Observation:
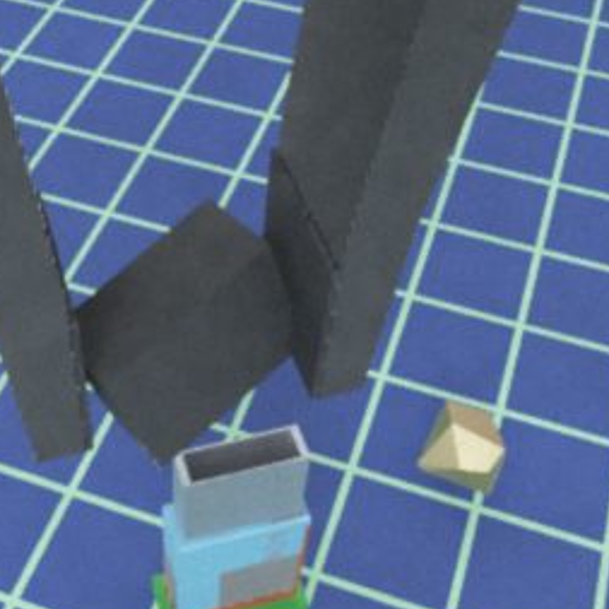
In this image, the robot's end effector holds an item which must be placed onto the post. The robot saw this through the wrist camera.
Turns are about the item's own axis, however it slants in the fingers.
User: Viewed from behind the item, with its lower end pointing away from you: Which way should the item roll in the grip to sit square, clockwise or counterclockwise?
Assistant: Clockwise

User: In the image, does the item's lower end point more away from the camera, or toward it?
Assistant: Away

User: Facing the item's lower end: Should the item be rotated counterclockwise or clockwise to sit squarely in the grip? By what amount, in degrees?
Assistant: 22 deg counterclockwise
